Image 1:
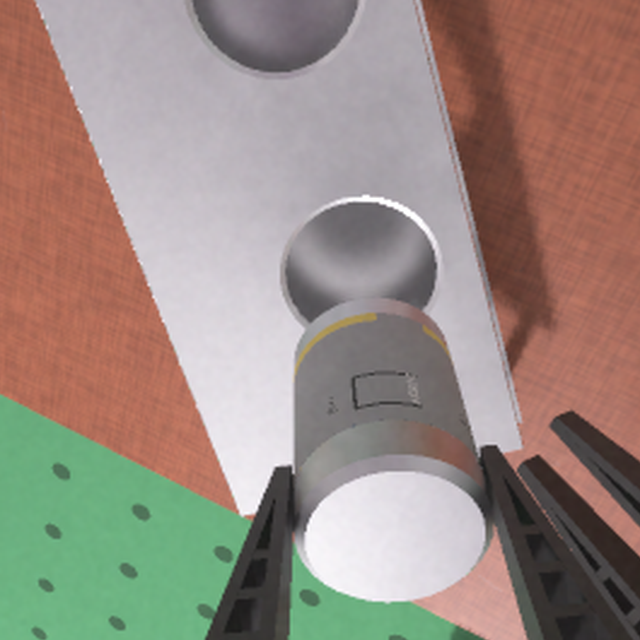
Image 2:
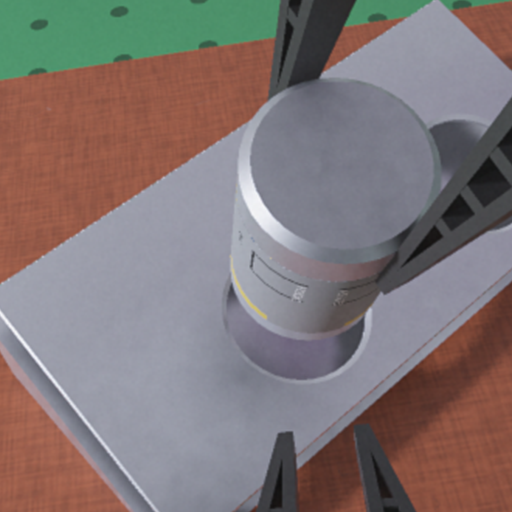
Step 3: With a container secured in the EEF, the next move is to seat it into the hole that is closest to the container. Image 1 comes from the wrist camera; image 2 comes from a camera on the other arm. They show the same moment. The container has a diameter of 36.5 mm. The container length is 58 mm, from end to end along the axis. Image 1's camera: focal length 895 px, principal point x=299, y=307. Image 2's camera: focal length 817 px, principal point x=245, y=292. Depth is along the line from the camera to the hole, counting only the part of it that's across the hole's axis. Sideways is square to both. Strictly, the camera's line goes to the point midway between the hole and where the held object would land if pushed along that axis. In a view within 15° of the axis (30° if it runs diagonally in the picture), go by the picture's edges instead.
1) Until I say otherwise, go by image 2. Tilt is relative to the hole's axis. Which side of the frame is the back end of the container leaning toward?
Left

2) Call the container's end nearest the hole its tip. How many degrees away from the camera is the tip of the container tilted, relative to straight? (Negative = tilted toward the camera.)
7°

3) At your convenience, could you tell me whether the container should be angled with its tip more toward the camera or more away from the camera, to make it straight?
Toward

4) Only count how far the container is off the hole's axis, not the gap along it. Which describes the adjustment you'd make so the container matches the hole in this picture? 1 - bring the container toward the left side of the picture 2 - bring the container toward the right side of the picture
2

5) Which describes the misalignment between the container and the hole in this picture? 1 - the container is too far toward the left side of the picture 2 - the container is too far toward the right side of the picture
1

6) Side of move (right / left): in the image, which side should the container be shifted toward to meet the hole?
Right

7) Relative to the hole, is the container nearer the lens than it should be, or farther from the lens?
Nearer

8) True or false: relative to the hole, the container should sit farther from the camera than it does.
True

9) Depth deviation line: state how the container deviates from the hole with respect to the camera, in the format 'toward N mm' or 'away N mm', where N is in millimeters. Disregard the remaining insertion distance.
toward 6.4 mm
